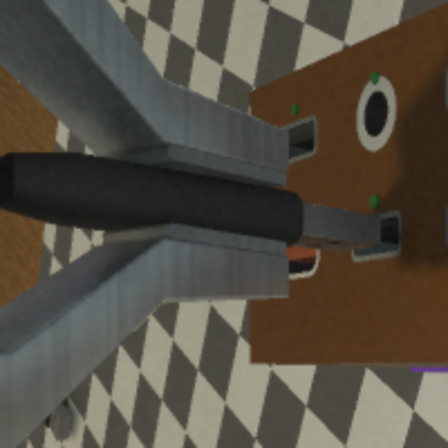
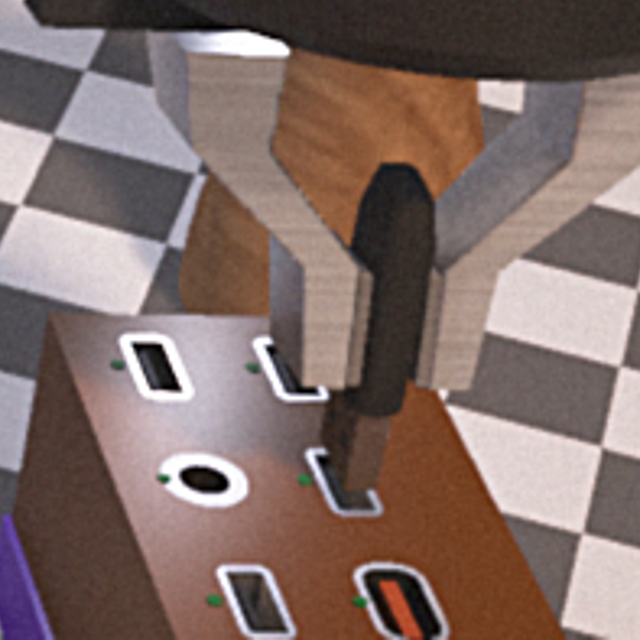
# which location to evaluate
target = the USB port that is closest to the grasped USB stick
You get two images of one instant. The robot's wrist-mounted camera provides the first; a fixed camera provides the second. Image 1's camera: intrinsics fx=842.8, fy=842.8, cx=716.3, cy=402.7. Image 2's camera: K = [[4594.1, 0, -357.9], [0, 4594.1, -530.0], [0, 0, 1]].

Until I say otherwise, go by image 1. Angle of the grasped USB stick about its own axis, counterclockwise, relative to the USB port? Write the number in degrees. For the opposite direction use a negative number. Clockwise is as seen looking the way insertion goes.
0
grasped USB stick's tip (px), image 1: (360, 234)
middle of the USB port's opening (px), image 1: (376, 237)
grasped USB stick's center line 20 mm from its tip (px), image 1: (219, 213)
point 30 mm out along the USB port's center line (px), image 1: (156, 204)
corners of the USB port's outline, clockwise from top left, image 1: (354, 224), (398, 215), (398, 250), (354, 257)
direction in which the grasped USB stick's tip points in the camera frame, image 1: [0.62, -0.01, 0.79]
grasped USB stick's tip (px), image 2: (347, 464)
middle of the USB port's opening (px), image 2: (344, 482)
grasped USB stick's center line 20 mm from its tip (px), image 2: (374, 335)
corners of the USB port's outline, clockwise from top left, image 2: (311, 453), (349, 453), (377, 511), (338, 511)
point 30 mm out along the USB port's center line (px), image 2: (385, 287)
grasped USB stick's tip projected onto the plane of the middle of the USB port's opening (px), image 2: (343, 481)
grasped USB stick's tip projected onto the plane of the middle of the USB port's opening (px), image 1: (376, 237)
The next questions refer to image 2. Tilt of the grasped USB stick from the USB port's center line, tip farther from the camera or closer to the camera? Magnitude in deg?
0 deg
